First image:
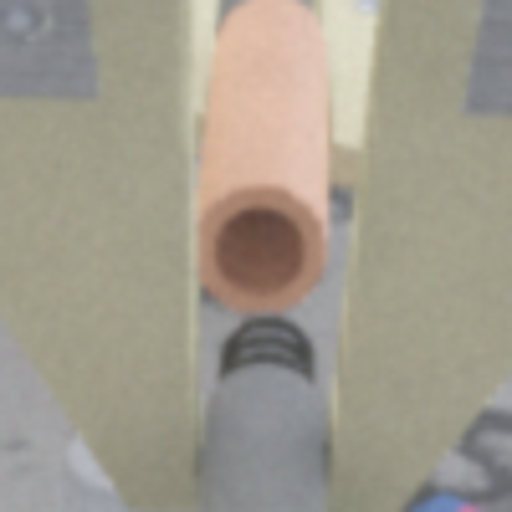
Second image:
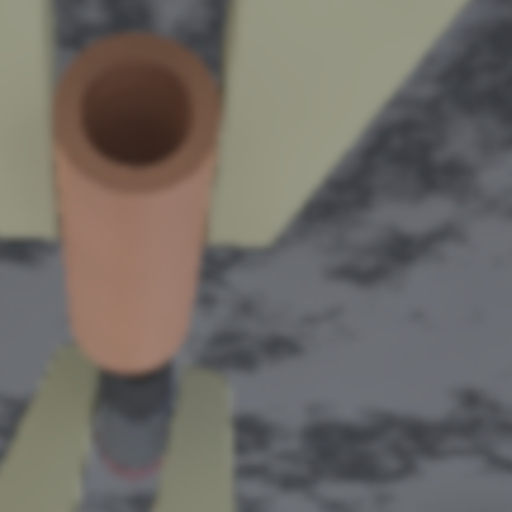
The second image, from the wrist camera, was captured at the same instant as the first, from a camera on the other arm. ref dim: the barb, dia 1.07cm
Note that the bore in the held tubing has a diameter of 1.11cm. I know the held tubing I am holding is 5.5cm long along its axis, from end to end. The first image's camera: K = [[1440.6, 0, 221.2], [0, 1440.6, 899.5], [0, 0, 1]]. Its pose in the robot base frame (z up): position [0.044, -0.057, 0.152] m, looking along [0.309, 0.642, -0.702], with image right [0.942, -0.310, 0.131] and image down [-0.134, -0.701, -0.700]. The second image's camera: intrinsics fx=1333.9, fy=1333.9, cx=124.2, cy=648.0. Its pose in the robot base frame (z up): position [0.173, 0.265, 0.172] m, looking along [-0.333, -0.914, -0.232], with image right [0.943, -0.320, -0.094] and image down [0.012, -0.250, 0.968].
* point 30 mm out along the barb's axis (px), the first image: (274, 213)
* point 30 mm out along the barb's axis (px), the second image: (143, 284)
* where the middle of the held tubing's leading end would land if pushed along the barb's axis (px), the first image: (254, 340)
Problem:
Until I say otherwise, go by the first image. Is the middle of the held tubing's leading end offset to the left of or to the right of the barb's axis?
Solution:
left
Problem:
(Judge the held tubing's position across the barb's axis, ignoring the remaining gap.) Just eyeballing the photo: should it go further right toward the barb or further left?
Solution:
It should go further right.
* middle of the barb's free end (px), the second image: (139, 359)
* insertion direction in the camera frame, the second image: [-0.01, 0.11, 0.99]
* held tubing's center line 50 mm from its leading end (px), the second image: (135, 137)
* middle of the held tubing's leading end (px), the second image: (129, 315)
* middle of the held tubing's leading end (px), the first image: (259, 252)
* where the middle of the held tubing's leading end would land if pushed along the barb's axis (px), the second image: (128, 360)
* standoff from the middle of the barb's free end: 19.3 mm
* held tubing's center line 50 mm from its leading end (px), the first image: (270, 73)
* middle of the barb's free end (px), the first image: (268, 345)
